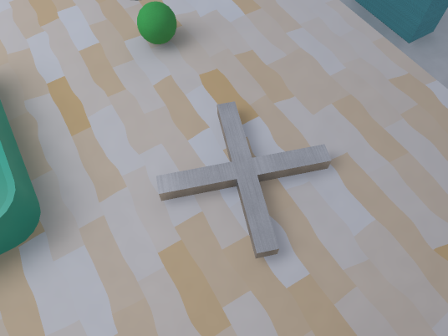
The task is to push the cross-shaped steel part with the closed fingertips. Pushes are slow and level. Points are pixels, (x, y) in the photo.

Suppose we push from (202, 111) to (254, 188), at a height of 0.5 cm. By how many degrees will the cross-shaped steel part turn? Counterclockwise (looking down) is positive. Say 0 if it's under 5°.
0
